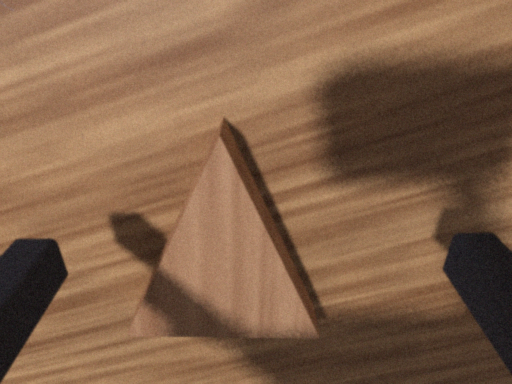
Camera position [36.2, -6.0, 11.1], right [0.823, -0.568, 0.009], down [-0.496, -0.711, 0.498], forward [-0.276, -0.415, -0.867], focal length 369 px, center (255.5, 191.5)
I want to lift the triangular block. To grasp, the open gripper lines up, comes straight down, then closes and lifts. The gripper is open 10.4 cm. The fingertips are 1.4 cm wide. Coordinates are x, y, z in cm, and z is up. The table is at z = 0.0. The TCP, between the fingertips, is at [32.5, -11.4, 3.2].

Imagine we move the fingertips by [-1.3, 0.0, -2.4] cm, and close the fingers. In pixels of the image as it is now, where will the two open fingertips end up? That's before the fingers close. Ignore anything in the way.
[70, 227] and [376, 223]

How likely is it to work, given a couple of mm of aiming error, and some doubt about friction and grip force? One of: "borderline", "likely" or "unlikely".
likely

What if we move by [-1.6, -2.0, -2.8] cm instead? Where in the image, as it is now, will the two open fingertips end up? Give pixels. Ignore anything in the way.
[110, 260] and [388, 256]
